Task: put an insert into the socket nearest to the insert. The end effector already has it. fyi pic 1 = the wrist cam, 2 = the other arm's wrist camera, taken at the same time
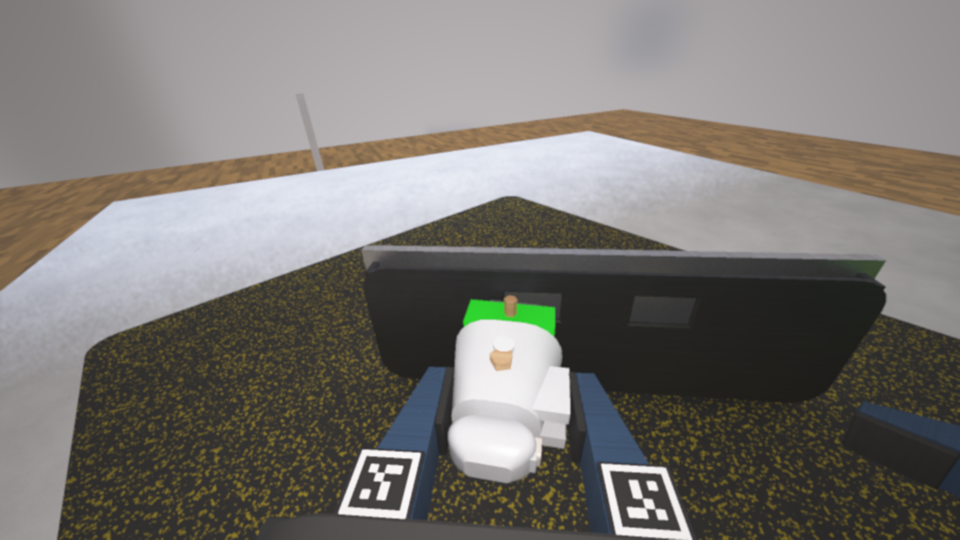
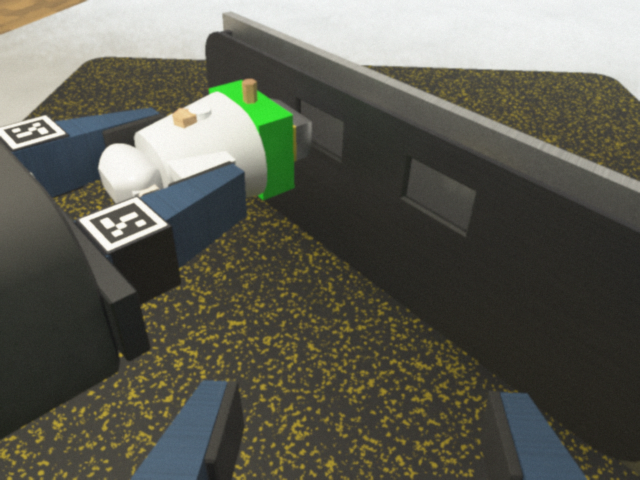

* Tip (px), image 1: [514, 312]
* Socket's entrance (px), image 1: [532, 307]
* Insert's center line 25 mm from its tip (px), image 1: [507, 354]
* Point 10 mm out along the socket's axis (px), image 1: [532, 321]
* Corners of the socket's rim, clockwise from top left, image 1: [504, 292], [562, 294], [559, 321], [504, 319]
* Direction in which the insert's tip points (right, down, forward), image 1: [0.18, -0.54, 0.82]
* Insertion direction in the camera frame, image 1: [0.12, -0.52, 0.84]
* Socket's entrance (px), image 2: [318, 129]
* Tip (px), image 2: [295, 124]
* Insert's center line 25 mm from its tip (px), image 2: [235, 144]
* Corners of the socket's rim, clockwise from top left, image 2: [296, 99], [341, 122], [340, 160], [296, 135]
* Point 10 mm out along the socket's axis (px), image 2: [296, 137]
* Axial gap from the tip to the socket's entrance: 4.5 mm
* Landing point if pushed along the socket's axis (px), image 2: [304, 121]
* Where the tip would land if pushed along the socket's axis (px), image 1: [515, 306]
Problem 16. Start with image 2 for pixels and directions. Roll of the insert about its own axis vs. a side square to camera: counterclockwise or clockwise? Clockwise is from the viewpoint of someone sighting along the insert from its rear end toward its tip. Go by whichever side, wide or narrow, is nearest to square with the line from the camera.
Clockwise
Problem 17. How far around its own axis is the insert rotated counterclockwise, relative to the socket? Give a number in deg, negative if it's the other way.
-1
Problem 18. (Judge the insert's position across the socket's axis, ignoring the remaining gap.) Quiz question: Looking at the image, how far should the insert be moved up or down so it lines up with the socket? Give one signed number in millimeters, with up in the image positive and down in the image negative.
-4.3 mm
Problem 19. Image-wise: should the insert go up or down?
Down
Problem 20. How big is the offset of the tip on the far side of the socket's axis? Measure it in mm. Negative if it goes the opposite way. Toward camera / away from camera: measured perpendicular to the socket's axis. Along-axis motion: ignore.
6.2
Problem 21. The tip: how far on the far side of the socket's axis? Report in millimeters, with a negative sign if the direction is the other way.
6.2
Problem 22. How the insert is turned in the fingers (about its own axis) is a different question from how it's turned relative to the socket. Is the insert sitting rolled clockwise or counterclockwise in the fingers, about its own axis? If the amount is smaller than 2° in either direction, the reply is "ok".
ok
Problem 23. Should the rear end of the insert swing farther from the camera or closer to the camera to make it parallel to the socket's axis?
Closer
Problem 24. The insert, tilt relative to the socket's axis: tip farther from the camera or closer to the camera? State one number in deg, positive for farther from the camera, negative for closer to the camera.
-4
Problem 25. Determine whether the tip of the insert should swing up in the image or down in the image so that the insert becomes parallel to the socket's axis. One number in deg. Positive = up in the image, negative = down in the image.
1
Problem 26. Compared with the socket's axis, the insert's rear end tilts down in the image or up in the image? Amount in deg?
1° up
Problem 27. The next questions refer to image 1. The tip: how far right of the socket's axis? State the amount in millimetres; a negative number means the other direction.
-7.6
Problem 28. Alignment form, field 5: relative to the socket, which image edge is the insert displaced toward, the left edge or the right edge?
Left edge
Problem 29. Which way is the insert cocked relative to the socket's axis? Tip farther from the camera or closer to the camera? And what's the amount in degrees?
1° closer
